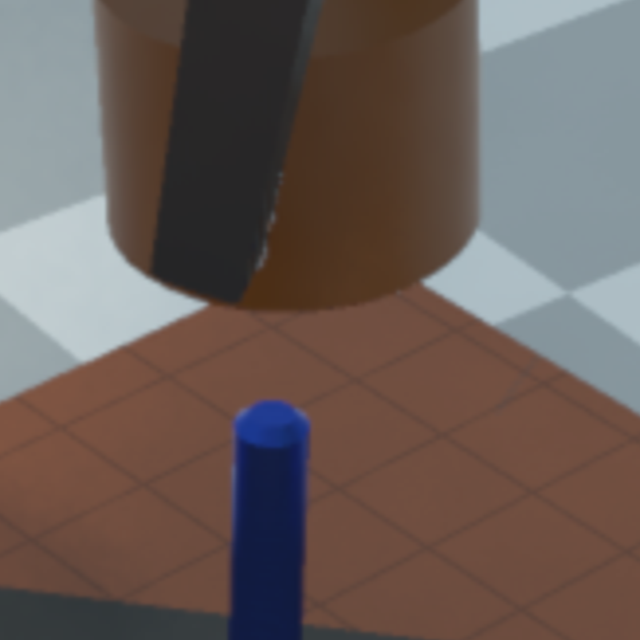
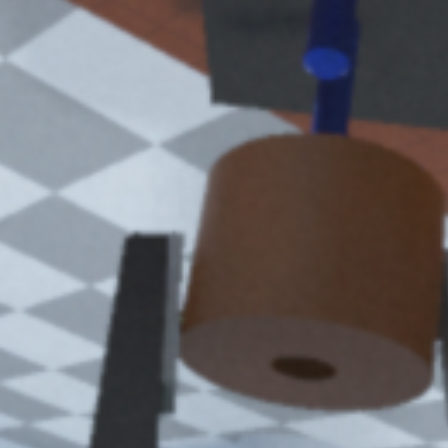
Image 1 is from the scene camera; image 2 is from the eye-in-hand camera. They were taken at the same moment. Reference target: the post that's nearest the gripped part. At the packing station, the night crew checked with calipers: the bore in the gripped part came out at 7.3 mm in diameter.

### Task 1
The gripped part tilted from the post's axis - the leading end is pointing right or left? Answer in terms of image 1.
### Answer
right
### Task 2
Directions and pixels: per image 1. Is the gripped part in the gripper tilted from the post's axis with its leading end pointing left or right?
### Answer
right
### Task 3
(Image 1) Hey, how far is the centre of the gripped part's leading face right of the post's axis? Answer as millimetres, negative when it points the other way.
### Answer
1.2
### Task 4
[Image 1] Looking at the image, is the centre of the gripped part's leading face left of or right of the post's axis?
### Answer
right
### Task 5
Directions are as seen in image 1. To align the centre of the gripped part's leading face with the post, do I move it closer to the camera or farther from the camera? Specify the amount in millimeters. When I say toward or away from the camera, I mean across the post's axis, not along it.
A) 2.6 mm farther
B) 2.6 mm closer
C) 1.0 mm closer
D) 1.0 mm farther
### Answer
A
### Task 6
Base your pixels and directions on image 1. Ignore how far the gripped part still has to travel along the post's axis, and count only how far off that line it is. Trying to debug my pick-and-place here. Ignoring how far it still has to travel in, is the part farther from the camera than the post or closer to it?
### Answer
Closer
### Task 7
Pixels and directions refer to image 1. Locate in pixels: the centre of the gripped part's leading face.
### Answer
(294, 213)
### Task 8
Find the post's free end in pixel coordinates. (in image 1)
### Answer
(272, 413)
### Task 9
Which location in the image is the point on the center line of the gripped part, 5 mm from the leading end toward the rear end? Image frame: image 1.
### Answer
(292, 156)
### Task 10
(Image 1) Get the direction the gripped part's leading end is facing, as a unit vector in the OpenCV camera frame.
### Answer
[-0.01, 0.85, 0.53]
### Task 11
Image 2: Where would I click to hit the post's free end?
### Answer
(325, 70)
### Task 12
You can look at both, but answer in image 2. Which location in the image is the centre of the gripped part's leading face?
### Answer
(327, 197)
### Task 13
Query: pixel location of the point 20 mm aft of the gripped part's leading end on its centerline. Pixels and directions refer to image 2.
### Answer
(305, 356)
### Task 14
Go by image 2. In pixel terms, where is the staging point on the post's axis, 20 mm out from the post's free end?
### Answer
(306, 200)
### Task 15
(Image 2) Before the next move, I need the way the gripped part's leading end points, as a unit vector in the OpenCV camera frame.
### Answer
[0.16, -0.90, 0.40]
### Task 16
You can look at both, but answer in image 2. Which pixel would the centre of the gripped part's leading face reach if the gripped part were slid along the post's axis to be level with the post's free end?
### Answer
(344, 64)
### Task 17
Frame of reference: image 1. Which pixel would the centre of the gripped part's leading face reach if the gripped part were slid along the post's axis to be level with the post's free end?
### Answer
(287, 432)
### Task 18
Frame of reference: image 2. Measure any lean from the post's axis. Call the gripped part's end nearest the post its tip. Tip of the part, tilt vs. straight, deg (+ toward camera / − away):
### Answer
4°
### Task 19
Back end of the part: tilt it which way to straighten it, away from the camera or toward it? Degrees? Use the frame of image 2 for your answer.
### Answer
Toward the camera, 4°
